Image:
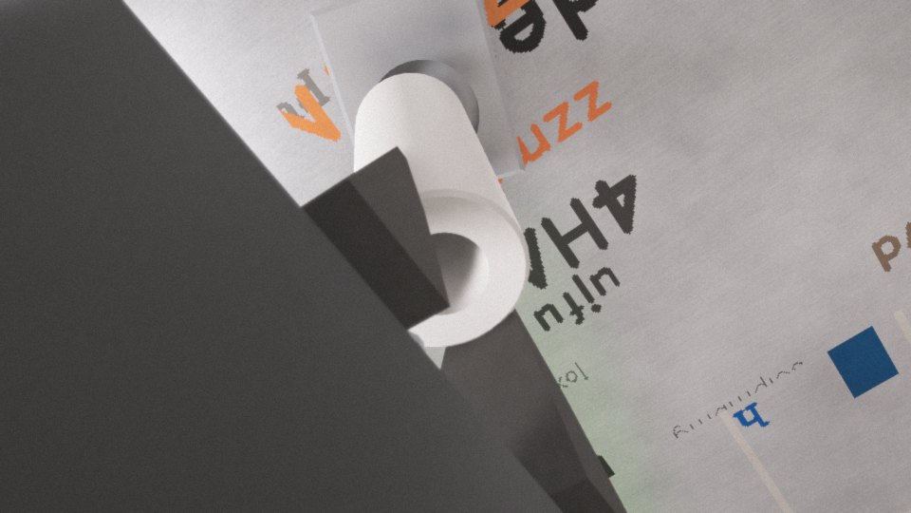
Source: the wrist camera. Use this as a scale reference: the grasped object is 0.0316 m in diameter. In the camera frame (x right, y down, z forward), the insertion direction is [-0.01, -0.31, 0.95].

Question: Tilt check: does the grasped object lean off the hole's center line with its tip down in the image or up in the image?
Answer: Up

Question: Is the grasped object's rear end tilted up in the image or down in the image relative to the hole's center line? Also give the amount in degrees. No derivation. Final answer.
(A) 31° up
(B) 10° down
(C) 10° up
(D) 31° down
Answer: B

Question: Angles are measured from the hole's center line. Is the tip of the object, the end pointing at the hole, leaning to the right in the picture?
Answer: No

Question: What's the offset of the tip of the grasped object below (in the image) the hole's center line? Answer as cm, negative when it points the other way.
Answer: +0.2

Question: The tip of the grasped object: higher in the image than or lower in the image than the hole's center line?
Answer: Lower
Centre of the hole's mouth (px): [423, 117]
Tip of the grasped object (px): [411, 129]
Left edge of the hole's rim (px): [368, 117]
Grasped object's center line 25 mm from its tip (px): [417, 159]
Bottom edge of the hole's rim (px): [424, 172]
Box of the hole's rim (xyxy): [368, 59, 479, 172]
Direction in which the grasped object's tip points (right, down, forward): [-0.12, -0.46, 0.88]
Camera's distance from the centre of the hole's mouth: 20.8 cm
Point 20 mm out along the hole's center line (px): [421, 126]

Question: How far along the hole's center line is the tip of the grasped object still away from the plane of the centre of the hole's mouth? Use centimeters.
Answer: Unclear from nearly end-on: roughly 0 to 1.3 cm. A side view would settle it.
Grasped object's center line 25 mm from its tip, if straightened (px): [406, 142]
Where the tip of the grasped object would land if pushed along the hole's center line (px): [413, 125]
